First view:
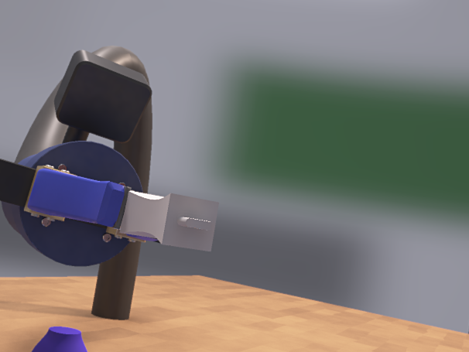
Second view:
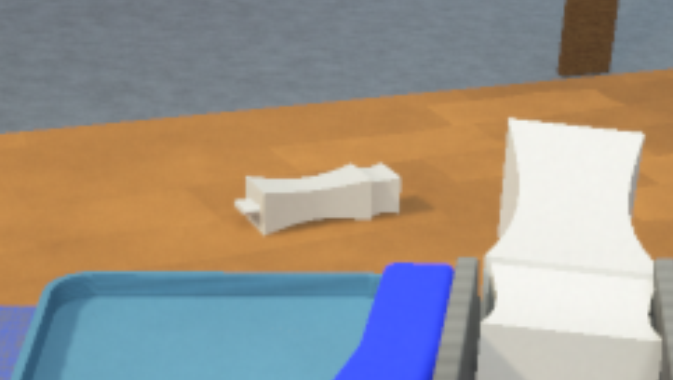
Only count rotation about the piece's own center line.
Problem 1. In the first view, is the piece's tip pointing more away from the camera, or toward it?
toward
